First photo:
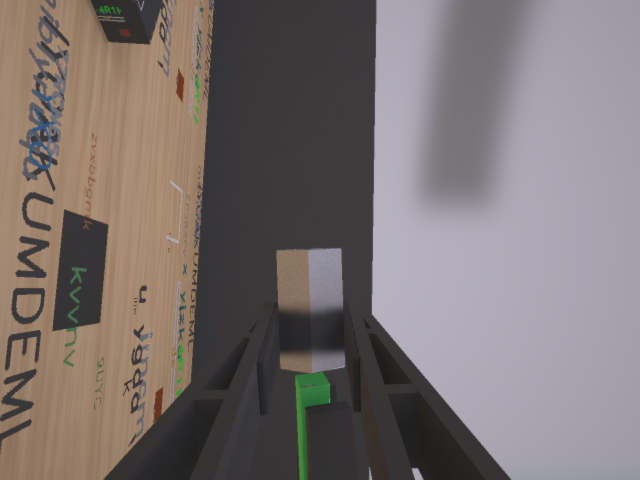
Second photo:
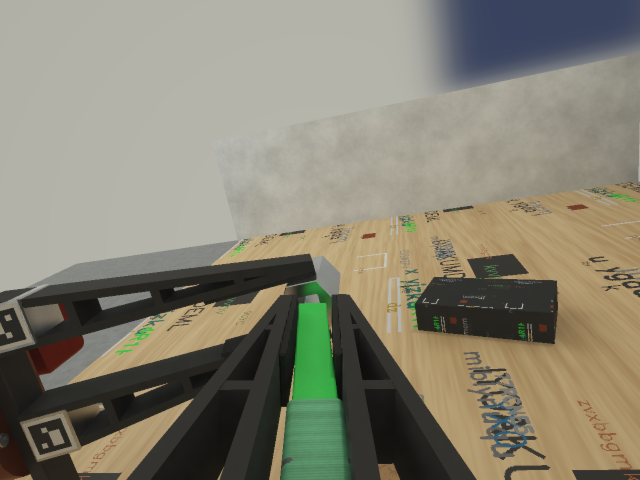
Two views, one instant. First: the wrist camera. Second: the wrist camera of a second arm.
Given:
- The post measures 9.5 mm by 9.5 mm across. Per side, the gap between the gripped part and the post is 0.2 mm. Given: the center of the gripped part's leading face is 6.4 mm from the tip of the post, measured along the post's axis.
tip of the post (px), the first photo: [311, 379]
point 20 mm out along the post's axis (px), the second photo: [312, 297]
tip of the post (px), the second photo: [312, 316]

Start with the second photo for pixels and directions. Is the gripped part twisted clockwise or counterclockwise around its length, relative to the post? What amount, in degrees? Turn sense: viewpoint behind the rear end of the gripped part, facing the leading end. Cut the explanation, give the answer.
clockwise, 13°

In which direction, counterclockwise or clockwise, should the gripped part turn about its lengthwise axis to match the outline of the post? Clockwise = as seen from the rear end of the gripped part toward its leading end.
counterclockwise
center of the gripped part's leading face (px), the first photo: [313, 362]
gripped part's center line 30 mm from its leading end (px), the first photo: [309, 268]
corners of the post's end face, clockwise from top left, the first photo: [294, 375], [322, 371], [329, 383], [300, 388]
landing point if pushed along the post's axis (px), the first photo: [313, 381]
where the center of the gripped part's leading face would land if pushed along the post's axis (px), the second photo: [307, 315]

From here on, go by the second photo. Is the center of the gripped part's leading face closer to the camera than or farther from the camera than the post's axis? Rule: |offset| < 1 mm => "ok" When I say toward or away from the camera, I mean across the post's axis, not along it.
ok

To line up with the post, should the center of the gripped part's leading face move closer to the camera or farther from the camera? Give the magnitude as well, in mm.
farther, 0.2 mm
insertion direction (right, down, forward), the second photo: [0.02, 0.20, -0.98]

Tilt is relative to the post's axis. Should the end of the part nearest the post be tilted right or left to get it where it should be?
right

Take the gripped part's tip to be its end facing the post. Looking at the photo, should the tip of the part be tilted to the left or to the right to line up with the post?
To the right.
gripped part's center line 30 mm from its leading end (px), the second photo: [314, 283]
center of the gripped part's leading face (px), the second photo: [307, 309]
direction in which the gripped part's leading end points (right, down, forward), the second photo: [-0.08, 0.22, -0.97]
